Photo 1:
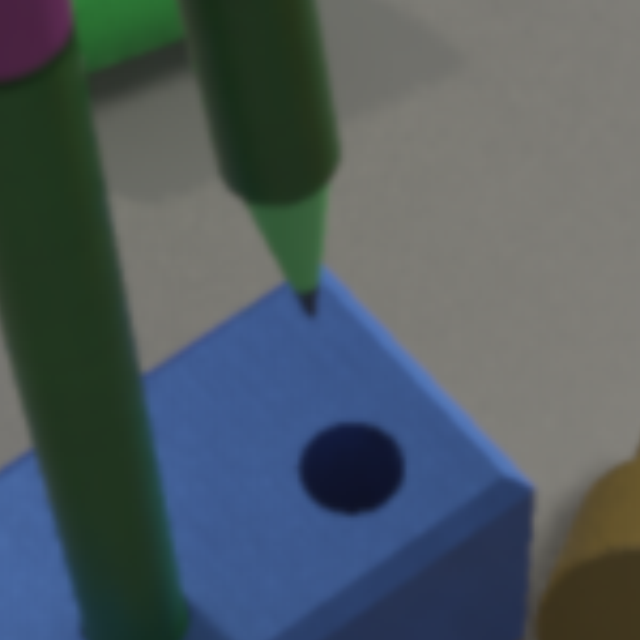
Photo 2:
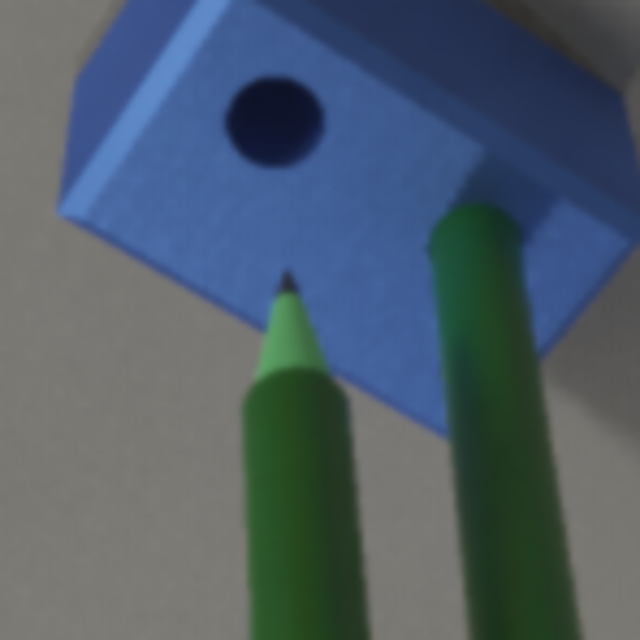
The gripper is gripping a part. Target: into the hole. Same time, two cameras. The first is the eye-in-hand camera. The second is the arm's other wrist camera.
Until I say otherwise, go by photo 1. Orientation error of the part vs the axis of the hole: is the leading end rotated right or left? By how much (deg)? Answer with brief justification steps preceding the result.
Leading end at (311, 313)
30 mm back along its center line: (256, 47)
If it were straight, that would be at (291, 43)
The difference has a component of 35.1 px left
At about 16.12 px/mm, that's 35.1 / 16.12 = 2.2 mm
Its rear end leans asin(2.2 / 30) = 4° that way, so its leading end points right
Final answer: 4° right
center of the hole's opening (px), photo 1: (351, 468)
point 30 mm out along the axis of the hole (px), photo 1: (340, 252)
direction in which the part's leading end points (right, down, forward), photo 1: [0.12, 0.45, 0.89]
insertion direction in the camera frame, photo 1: [0.05, 0.46, 0.89]
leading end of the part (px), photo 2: (287, 273)
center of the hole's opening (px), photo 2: (275, 122)
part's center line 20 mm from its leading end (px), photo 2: (296, 420)
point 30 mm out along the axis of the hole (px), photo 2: (276, 295)
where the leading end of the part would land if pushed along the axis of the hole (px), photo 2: (285, 146)
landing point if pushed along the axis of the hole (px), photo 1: (322, 470)
